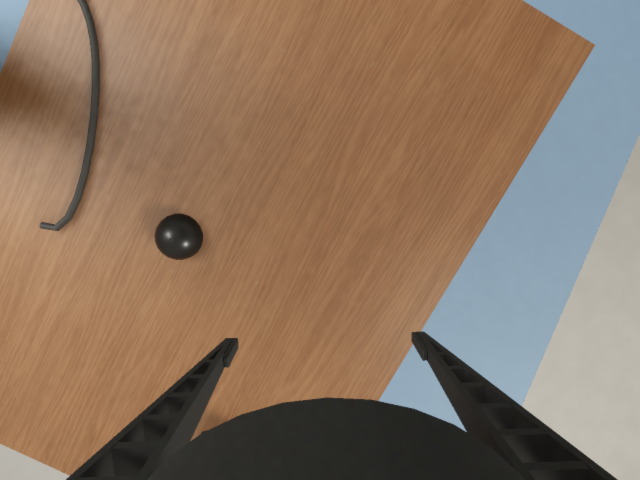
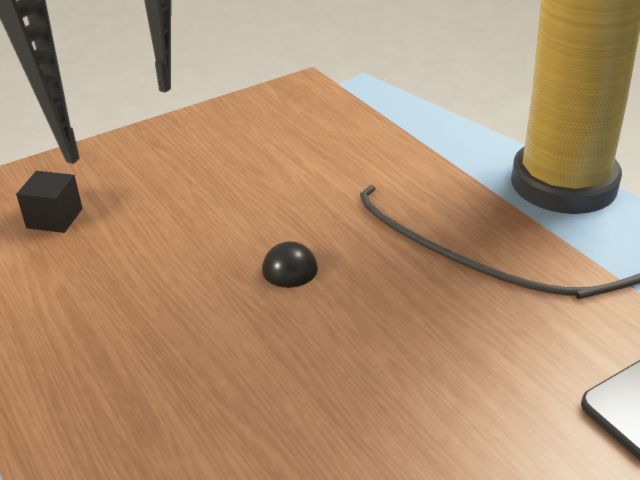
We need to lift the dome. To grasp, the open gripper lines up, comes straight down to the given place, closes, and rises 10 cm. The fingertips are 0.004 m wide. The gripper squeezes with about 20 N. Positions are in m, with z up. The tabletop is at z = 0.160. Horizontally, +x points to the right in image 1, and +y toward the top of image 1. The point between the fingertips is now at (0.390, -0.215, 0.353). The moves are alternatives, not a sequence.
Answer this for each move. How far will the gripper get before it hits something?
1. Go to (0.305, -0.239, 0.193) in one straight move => All the way
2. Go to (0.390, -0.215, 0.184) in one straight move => All the way
